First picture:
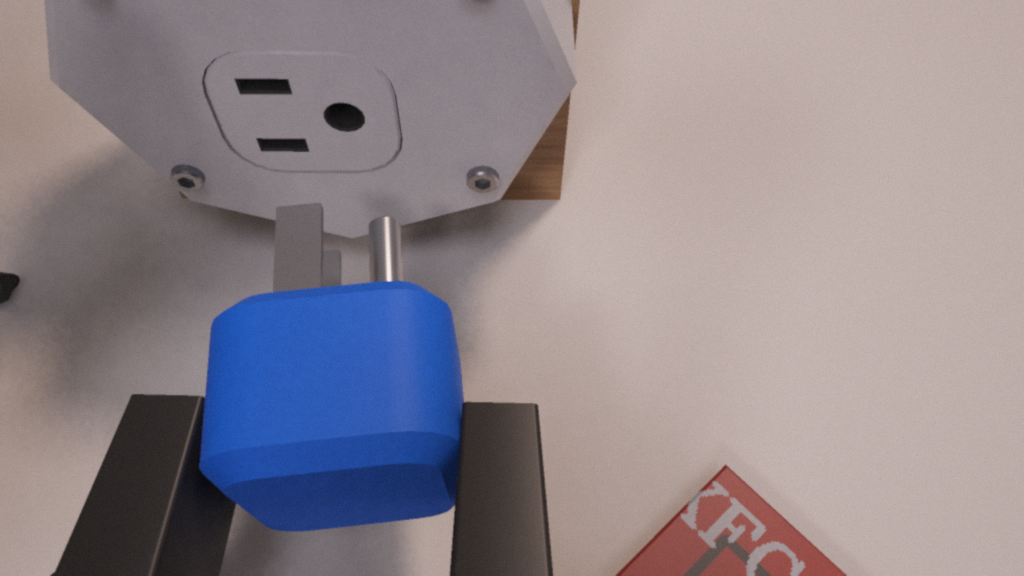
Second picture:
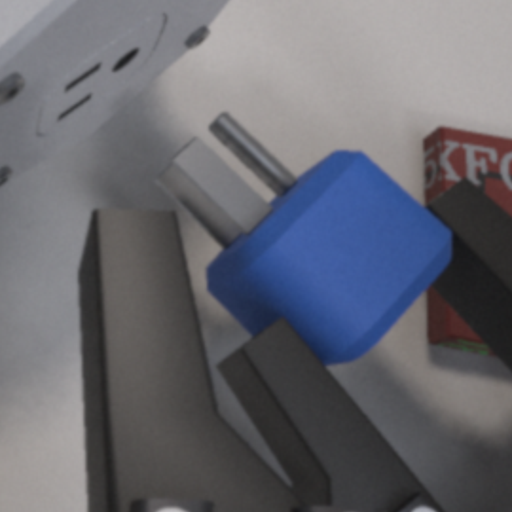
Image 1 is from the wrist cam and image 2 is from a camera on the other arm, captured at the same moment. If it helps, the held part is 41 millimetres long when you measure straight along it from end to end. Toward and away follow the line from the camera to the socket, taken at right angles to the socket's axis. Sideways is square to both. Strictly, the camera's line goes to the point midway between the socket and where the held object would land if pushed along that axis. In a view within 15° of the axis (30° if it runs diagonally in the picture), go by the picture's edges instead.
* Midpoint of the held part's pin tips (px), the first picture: (345, 227)
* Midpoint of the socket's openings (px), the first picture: (306, 117)
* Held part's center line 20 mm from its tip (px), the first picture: (346, 349)
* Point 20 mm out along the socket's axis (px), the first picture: (288, 219)
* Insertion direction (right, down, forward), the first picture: [0.00, -0.84, 0.54]
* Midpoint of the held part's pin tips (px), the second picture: (193, 139)
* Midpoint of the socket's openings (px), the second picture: (100, 77)
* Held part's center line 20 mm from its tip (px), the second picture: (279, 221)
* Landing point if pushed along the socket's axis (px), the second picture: (127, 66)
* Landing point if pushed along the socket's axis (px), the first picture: (357, 136)

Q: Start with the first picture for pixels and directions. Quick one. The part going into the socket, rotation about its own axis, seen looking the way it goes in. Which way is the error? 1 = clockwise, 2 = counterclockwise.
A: 2

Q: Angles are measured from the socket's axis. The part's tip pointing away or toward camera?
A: toward

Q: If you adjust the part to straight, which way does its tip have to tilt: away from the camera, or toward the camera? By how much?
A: Away from the camera, 2.0 degrees

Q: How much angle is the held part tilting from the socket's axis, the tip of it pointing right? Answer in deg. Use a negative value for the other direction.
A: -6.7

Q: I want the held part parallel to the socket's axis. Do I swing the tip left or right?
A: Right

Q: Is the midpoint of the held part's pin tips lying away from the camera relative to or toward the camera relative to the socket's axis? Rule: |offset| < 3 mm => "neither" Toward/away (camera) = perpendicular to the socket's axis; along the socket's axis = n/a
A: neither

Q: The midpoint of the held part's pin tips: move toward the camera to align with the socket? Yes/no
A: Yes

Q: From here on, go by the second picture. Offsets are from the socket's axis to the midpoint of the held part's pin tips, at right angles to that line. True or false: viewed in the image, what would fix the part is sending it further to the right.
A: False

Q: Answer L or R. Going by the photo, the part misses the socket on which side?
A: R
